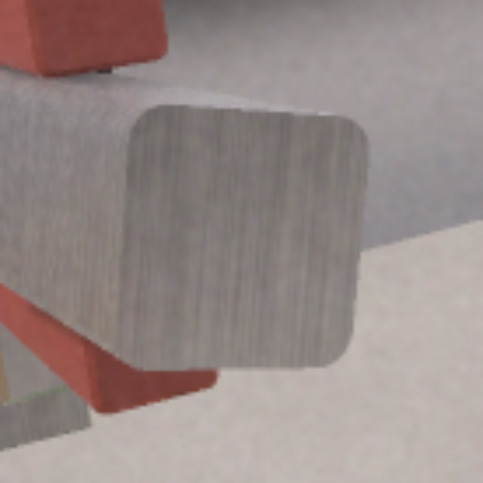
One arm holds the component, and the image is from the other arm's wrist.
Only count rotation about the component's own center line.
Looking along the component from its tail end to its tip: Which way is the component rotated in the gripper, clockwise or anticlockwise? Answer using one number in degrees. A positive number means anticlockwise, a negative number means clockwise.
14
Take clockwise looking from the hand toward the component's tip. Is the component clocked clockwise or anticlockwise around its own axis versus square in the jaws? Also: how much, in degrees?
14° anticlockwise
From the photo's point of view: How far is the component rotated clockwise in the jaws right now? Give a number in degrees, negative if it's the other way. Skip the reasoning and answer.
14
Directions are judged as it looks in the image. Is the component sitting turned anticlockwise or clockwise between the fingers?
Clockwise
